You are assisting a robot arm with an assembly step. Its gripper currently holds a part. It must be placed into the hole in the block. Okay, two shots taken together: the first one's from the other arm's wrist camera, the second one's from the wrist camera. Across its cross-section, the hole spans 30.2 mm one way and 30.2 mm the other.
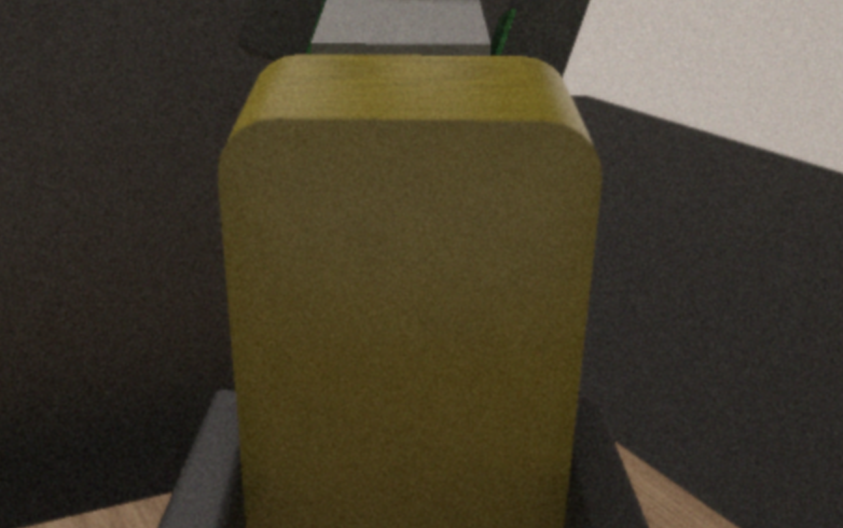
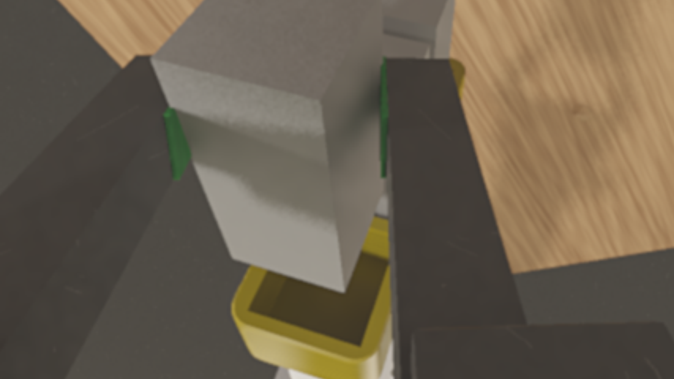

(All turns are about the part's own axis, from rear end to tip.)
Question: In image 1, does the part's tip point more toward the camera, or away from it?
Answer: Toward
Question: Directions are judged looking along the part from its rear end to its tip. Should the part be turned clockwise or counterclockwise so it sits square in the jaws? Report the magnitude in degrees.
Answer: Counterclockwise, 19°
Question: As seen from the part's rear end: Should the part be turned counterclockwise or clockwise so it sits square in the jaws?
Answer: Counterclockwise
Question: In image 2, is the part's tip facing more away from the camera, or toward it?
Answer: Away
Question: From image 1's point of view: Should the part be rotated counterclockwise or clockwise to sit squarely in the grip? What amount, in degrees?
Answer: Clockwise, 19°
